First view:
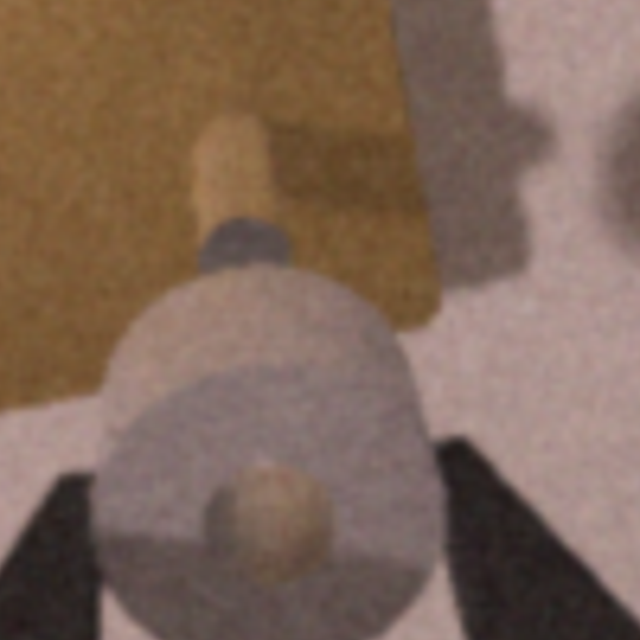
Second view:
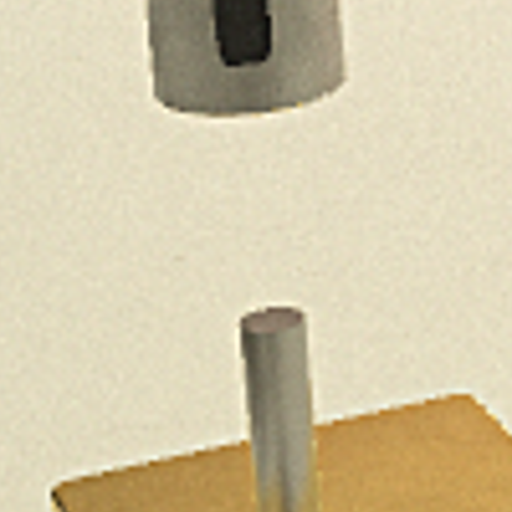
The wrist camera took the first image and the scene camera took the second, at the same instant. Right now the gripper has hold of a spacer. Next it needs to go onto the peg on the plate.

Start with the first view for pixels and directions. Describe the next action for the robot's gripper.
It's lined up and straight, so guide it straight on.
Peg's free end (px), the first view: [245, 260]
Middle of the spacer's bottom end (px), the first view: [260, 412]
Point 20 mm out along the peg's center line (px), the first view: [253, 350]
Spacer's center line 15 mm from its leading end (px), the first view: [268, 506]
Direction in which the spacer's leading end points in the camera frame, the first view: [-0.10, -0.45, 0.89]
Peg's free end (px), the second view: [272, 319]
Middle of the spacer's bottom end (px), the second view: [250, 86]
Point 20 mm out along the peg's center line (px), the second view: [259, 171]
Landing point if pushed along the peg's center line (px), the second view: [270, 320]
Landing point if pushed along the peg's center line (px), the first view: [246, 262]
